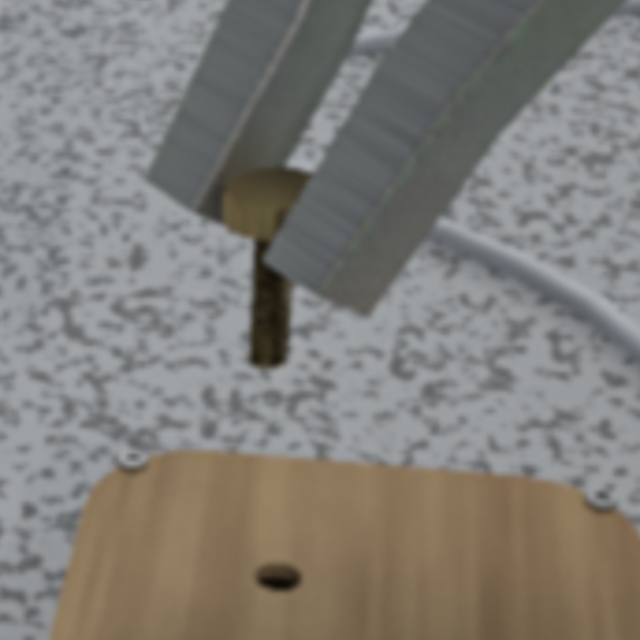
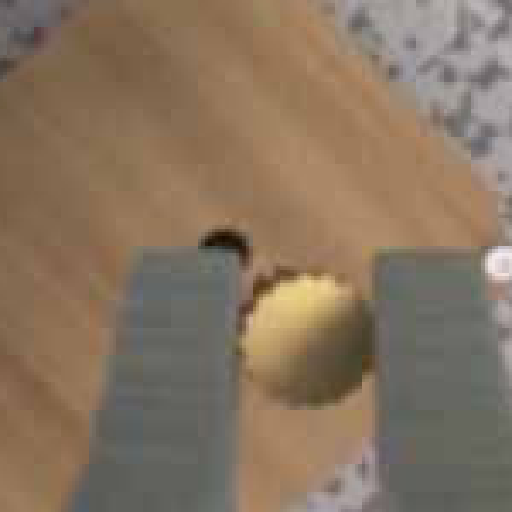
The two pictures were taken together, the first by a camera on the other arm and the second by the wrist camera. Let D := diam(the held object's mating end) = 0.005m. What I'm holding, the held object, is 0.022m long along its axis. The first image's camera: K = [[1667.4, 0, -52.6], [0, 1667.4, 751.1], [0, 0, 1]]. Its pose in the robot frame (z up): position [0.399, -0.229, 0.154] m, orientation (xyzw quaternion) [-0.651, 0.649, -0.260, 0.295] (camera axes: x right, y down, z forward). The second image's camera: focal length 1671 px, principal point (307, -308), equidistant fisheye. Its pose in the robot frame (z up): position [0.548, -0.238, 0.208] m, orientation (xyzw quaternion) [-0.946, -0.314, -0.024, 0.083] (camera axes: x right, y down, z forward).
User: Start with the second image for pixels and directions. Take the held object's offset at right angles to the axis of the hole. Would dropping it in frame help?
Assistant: Yes
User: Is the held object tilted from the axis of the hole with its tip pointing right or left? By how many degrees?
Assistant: left, 3 degrees
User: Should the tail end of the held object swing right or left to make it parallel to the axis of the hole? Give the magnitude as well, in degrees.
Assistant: left, 3 degrees
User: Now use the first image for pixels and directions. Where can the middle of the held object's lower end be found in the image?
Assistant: (268, 360)
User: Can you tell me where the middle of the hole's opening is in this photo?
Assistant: (278, 577)
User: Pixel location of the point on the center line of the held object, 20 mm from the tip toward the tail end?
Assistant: (276, 201)
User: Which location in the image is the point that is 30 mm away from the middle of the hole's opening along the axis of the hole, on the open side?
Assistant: (301, 381)
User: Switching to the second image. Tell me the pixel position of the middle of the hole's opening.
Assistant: (224, 254)
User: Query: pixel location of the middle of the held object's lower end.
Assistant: (274, 291)
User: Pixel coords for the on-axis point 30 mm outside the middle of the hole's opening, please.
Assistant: (239, 311)
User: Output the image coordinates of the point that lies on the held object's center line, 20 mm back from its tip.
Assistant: (307, 339)
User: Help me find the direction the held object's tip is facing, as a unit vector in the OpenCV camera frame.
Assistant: [-0.16, 0.14, 0.98]
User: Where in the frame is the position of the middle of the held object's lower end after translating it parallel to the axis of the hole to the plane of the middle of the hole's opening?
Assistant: (252, 233)
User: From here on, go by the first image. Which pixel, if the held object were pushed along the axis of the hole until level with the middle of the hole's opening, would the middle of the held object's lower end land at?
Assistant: (247, 572)
